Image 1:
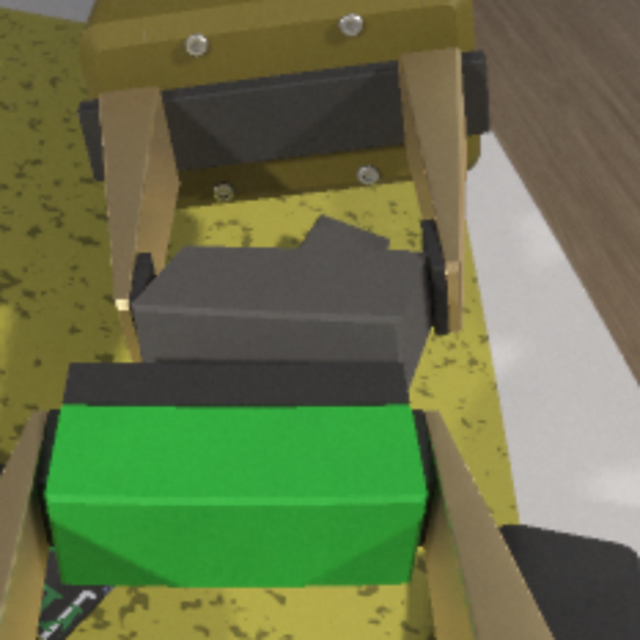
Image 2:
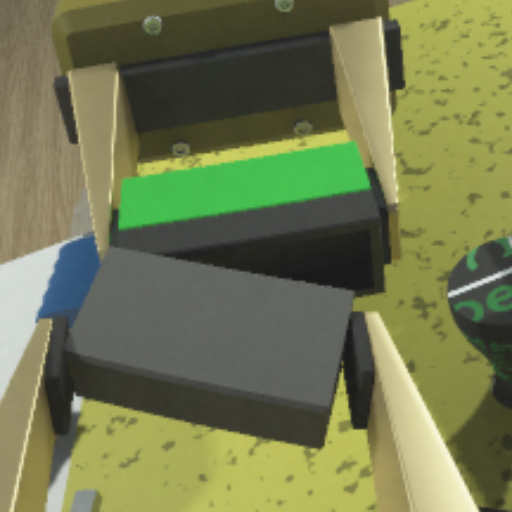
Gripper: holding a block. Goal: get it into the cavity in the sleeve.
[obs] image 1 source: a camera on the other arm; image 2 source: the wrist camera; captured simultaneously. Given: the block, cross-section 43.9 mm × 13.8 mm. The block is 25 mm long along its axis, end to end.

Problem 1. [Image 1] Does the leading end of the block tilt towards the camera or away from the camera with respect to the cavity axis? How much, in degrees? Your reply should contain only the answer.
9° towards
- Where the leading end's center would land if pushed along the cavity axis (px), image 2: (228, 263)
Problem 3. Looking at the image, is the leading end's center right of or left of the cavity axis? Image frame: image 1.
Right
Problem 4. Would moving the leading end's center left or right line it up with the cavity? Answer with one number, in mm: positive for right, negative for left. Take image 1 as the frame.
-4.4
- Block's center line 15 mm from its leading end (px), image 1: (291, 308)
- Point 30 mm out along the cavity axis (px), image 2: (268, 395)
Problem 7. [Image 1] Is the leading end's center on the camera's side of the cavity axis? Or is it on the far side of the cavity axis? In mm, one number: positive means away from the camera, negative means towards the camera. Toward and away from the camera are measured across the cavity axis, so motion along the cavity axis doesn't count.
-4.7
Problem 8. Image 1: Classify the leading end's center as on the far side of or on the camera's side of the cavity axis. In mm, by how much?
4.7 mm to the camera's side
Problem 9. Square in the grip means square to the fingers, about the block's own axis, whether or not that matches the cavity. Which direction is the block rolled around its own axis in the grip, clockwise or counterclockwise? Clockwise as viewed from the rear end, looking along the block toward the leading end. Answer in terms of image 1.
Counterclockwise
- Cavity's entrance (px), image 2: (255, 278)
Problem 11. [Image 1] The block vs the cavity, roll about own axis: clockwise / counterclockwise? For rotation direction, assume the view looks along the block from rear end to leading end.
Clockwise
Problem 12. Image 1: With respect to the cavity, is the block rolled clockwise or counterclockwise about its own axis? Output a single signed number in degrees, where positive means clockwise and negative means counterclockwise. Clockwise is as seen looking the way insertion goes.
9
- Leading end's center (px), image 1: (264, 352)
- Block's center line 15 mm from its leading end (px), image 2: (208, 357)
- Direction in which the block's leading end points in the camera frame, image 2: [0.28, -0.63, 0.73]
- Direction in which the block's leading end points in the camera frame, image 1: [-0.33, 0.33, -0.88]
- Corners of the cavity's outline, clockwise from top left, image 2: (130, 267), (369, 229), (374, 287), (146, 323)
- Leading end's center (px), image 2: (230, 290)
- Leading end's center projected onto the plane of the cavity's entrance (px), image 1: (265, 385)
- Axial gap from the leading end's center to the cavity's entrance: 7.7 mm
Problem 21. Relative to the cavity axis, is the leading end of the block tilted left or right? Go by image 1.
Left
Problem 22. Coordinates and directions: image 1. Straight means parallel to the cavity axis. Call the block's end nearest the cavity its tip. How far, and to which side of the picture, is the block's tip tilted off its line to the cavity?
19° to the left
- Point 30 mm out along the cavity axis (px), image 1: (236, 291)
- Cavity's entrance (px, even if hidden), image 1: (236, 408)
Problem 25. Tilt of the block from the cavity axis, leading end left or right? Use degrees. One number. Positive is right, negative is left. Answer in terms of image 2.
19
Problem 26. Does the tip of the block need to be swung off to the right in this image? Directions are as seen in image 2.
No.
